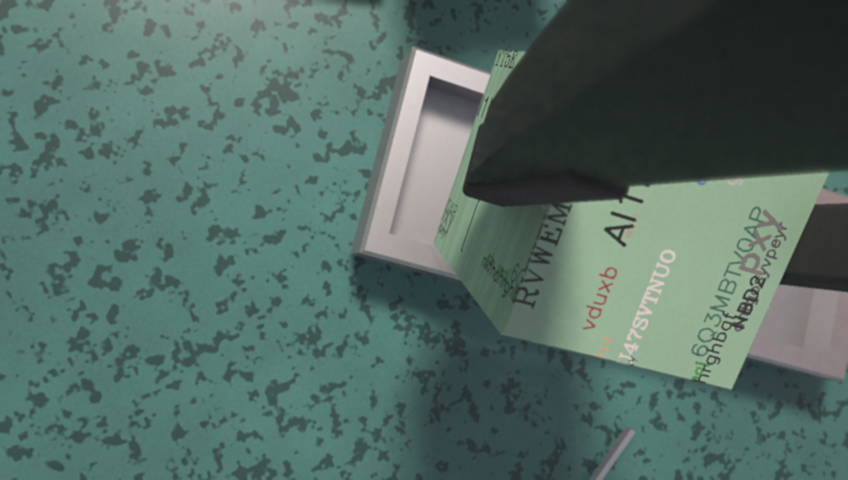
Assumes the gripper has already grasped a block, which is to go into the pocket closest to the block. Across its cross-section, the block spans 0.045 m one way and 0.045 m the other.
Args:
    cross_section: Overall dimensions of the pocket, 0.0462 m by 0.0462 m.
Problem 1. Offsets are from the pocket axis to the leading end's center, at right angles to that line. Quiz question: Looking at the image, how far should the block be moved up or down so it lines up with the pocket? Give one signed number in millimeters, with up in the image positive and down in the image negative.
+5.4 mm
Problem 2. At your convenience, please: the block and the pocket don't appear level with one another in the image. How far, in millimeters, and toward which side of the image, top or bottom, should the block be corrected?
Toward the top, 5.4 mm
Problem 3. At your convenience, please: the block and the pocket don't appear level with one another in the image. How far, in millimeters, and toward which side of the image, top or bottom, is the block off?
Toward the bottom, 5.4 mm
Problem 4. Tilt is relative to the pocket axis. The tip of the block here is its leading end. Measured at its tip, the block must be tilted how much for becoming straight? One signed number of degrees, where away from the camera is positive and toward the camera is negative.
-9°
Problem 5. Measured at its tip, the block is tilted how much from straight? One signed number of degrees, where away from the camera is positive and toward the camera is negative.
+9°
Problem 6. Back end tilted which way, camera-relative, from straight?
Toward the camera.
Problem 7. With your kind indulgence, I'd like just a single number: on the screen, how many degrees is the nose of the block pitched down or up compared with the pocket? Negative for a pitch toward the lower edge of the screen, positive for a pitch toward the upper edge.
+16°
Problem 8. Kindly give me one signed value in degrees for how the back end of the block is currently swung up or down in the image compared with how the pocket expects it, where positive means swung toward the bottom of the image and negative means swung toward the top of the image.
+16°
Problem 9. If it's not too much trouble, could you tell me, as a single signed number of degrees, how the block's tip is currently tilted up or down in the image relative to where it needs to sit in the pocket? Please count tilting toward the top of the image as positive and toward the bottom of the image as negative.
+16°
